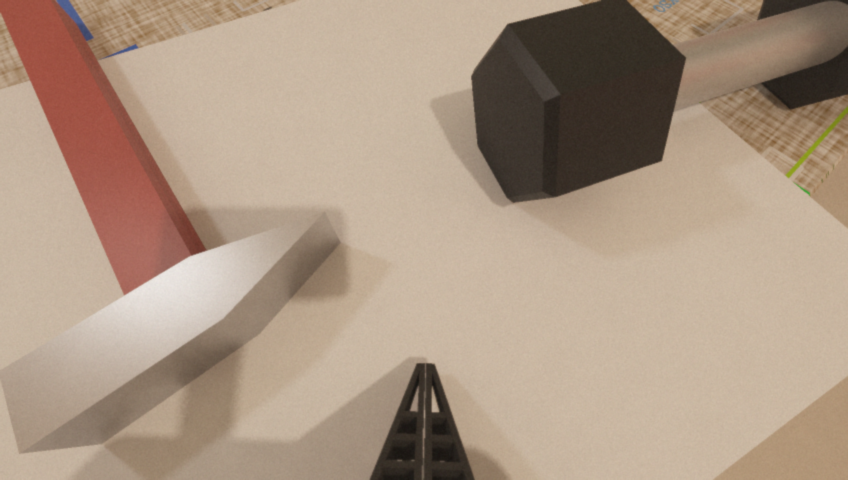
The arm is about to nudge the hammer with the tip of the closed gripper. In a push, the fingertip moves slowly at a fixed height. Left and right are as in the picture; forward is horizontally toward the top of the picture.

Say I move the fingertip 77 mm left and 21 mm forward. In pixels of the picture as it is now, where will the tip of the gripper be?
[202, 305]

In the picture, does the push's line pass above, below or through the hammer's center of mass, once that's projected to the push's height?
Through it

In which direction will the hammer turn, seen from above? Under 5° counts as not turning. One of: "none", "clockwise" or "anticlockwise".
none
